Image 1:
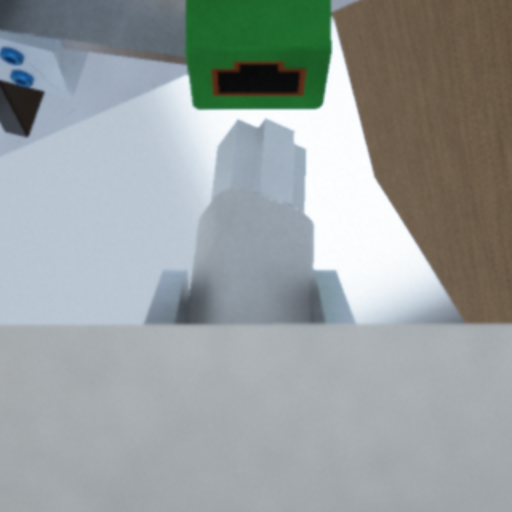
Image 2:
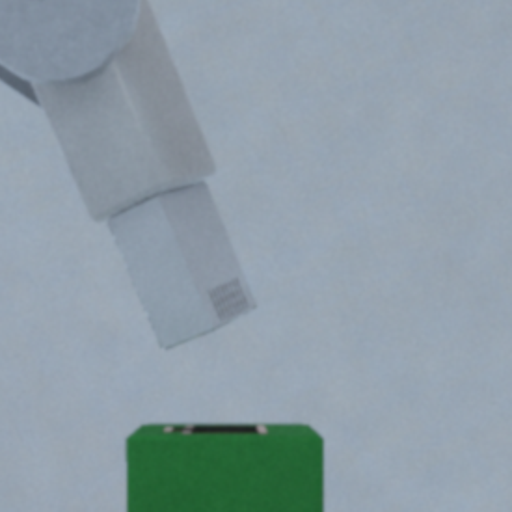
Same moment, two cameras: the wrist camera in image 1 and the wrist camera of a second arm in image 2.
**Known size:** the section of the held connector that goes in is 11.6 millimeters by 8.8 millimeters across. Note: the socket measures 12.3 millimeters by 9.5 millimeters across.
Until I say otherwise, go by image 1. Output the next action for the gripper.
Tilt the held connector's rear end 3 degrees right and 23 degrees away from the camera, pivoting on its leading end. Roll it 28 degrees counterclockwise, as seen from its rear end. Move the held connector 1.4 mm away from the camera. Then slide it straight in.
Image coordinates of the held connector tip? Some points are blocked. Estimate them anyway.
(262, 146)
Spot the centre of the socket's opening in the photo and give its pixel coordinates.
(258, 82)
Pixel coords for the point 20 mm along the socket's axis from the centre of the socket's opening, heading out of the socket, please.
(259, 207)
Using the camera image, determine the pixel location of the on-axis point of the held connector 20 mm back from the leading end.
(254, 250)
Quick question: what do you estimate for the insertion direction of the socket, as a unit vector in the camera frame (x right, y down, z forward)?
[-0.01, -0.97, 0.25]
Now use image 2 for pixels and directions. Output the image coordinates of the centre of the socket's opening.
(225, 429)
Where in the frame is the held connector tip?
(211, 329)
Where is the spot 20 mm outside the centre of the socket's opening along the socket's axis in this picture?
(225, 244)
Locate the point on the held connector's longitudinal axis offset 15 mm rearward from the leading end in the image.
(157, 198)
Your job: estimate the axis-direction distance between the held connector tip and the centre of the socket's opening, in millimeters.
11.0
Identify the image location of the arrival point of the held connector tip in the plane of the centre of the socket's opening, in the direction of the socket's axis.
(212, 429)
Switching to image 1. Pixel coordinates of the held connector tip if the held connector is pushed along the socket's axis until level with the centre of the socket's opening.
(261, 78)
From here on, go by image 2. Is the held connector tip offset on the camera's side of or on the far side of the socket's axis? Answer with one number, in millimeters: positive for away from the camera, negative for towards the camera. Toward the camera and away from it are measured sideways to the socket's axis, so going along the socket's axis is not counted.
0.5
